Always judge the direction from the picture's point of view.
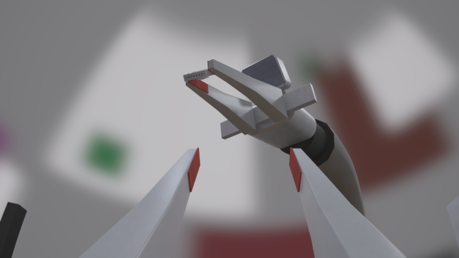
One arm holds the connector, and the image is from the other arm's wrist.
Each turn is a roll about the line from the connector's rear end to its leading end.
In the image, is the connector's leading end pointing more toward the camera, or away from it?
toward
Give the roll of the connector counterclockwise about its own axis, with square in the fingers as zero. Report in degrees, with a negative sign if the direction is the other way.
-16
